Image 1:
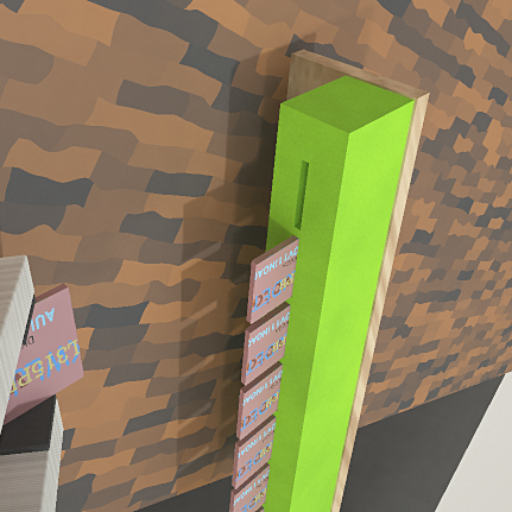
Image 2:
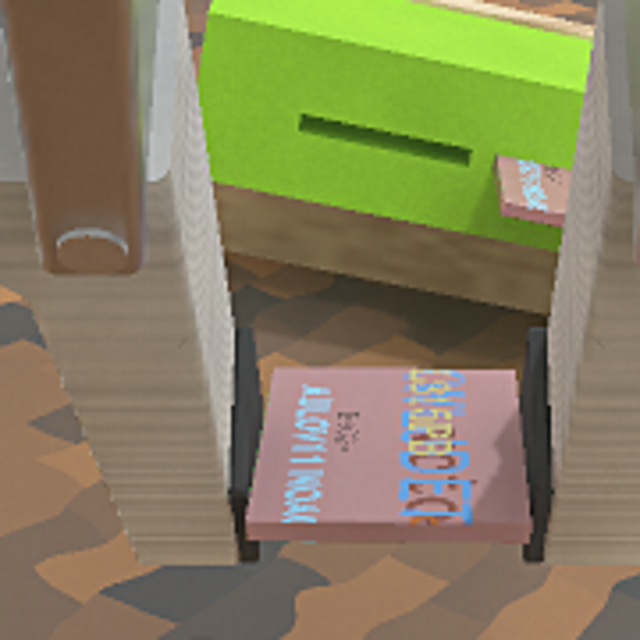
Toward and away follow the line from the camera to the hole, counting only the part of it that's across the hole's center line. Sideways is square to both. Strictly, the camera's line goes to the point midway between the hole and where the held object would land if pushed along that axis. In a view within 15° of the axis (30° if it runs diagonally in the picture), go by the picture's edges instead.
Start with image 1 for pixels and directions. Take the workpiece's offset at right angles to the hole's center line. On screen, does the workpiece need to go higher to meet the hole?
Yes
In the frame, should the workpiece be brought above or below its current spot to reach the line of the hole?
Above
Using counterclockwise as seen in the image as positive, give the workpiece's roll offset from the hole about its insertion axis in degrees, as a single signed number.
12.0
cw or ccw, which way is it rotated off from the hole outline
ccw
